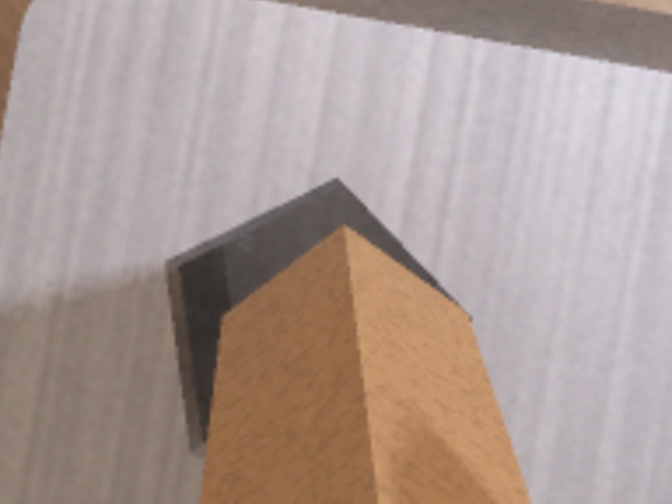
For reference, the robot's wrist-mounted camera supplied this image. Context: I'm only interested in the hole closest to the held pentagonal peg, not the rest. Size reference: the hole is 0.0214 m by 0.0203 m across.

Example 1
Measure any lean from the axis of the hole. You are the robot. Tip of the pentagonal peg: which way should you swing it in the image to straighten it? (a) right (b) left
a
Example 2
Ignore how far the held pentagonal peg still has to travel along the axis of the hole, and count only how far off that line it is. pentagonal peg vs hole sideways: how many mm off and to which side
2.8 mm, right
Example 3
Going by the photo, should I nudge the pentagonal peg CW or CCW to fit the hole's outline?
Nudge it 11° CW.
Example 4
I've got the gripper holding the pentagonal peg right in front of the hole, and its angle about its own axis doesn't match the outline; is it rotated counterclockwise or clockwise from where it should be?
It's rotated 11° counterclockwise from where it should be.
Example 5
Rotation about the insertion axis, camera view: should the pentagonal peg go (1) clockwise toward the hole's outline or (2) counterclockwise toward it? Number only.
1
